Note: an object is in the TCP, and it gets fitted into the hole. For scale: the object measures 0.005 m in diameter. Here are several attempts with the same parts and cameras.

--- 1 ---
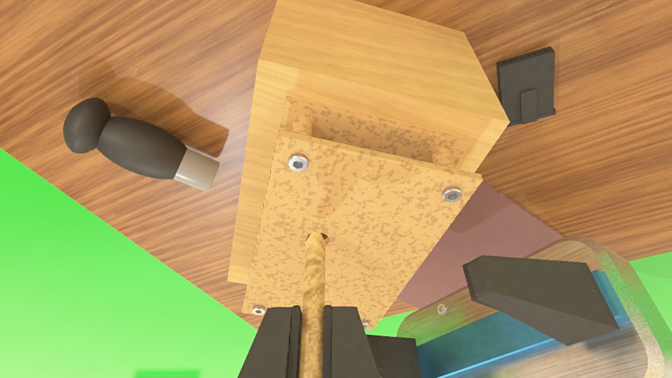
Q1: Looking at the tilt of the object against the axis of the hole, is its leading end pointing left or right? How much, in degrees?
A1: Left, 1°
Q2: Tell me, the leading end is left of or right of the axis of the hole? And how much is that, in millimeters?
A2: Left, 0.5 mm
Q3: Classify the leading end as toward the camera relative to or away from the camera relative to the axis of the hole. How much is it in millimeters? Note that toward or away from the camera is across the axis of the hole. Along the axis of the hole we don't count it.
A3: Toward, 7.1 mm
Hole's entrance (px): [317, 239]
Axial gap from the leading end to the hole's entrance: 3.7 mm

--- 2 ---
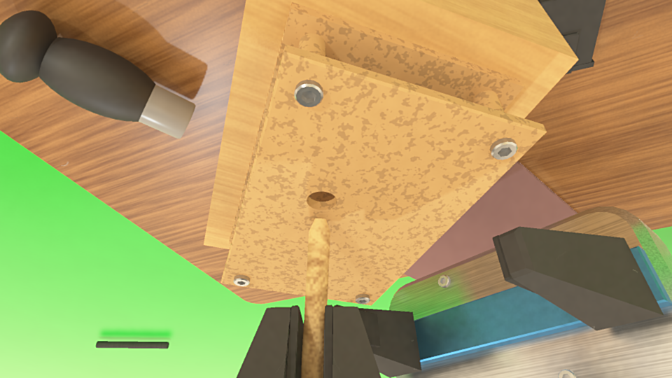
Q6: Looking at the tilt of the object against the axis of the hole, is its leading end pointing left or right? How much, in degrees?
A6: Right, 1°
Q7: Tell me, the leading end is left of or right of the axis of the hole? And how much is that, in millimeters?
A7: Left, 0.2 mm
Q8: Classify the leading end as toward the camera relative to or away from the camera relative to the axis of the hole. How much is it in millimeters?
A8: Away, 5.6 mm
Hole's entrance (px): [321, 201]
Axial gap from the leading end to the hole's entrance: 0.8 mm
